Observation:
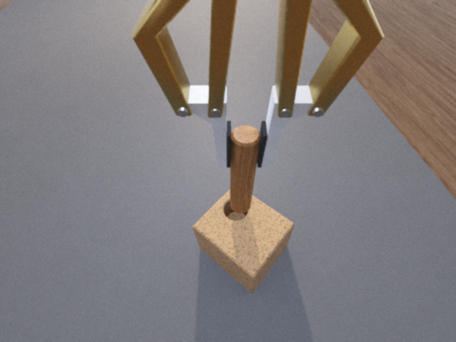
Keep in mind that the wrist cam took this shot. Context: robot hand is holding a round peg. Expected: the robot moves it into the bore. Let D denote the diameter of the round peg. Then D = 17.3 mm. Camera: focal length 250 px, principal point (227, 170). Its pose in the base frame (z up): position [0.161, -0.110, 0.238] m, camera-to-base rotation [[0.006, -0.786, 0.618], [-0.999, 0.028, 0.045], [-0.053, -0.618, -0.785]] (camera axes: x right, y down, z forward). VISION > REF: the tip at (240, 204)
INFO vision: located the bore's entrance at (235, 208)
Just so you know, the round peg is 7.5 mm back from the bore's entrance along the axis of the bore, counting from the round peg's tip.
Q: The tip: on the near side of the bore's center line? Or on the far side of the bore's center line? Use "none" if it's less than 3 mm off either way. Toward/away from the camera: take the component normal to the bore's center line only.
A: none

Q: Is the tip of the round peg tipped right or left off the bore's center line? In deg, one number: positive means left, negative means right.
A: +3

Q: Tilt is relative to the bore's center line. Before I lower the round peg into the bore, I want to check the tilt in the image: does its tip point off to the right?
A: No

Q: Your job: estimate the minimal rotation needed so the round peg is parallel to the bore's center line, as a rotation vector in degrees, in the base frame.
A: [-3, 1, 0]

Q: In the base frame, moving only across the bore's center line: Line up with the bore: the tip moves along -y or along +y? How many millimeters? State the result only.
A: 4 mm +y

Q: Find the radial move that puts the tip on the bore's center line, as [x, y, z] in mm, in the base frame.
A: [0.5, 3.9, 0.0]

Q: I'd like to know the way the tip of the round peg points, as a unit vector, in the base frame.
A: [0.02, 0.05, -1.00]
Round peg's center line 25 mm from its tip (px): (241, 188)
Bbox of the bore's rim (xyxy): [223, 198, 248, 220]
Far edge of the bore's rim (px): (235, 198)
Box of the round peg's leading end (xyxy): [231, 197, 248, 212]
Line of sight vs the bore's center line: 30 degrees
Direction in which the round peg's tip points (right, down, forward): [0.00, 0.60, 0.80]
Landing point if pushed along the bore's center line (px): (240, 209)
